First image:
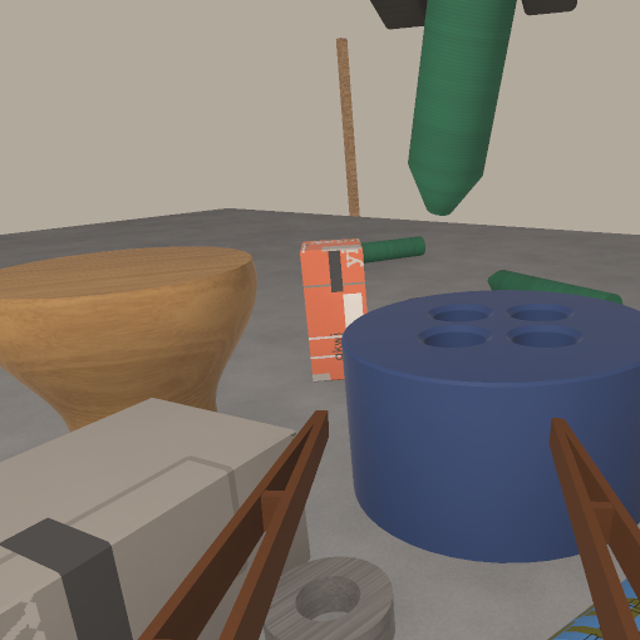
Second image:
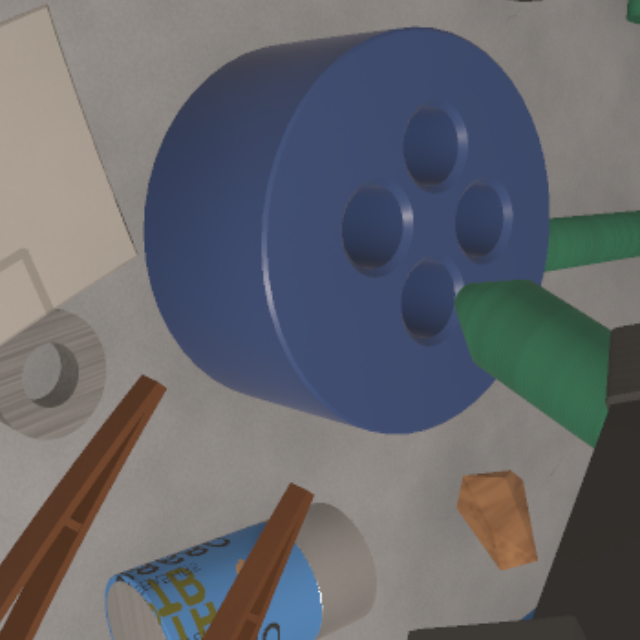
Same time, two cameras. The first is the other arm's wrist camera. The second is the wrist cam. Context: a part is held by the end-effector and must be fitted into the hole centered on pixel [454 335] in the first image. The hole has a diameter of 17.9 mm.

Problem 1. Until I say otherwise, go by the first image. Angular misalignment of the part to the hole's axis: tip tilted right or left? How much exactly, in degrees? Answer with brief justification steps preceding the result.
Tip at [438, 210]
30 mm back along its center line: [459, 77]
If it were straight, that would be at [434, 73]
The difference has a component of 24.9 px right
At about 4.62 px/mm, that's 24.9 / 4.62 = 5.4 mm
Its rear end leans asin(5.4 / 30) = 10° that way, so its tip points left
=> left, 10°

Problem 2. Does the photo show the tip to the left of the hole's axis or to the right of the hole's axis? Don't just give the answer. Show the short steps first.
Tip at [438, 210], hole at [454, 335]
Gap along the axis ≈ 36.1 mm
Pushed straight in, it lands at [443, 354]
Its miss has a component of 11.7 px left
Scale that way ≈ 3.74 px/mm
Offset = 11.7 / 3.74 = 3.1 mm
=> left

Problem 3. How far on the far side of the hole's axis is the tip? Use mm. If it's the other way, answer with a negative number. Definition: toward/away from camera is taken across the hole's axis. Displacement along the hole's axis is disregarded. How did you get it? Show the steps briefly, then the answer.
The first image: tip at [438, 210], hole at [454, 335]
The second image: tip at [466, 297], hole at [378, 227]
Let g be the gap along the axis, d the offset away from the first image's camera, and s the offset to the right in the first image
s ≈ -3.1 mm
In the first image it looks 29.9 mm out along the axis: 0.95 g + 0.3 d = 29.9
In the second image it looks 11.1 mm across the axis (down is positive): -0.83 d + 0.55 s = 11.1
Solving: g = 36.3 mm, d = -15.4 mm
=> -15.4

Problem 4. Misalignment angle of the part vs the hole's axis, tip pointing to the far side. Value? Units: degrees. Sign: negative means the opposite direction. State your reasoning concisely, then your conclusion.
If it were straight, the part would be seen about 84° from end-on
It's seen about 67° from end-on
Its rear end leans 84 - 67 = 17° to the near side, so its tip points to the far side
=> 17

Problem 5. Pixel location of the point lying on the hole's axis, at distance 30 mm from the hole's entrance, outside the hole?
[451, 227]

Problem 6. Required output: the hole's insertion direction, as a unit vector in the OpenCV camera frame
[0.04, 0.95, 0.31]

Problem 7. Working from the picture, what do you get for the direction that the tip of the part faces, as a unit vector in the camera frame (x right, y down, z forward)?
[-0.14, 0.80, 0.58]

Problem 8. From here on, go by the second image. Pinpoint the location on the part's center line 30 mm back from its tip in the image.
[590, 380]

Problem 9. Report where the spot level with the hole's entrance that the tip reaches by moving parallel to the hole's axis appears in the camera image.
[334, 279]
